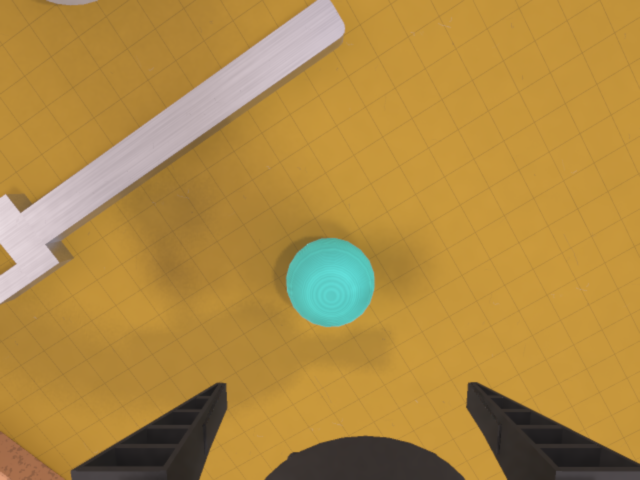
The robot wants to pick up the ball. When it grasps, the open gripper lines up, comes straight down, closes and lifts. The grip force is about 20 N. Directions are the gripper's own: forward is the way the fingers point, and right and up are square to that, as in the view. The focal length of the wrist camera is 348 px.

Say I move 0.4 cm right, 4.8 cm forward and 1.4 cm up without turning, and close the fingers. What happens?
A finger catches its edge, and pushes it aside.

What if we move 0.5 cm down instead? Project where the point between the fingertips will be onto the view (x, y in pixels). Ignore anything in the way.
(346, 406)

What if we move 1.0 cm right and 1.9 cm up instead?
(369, 353)
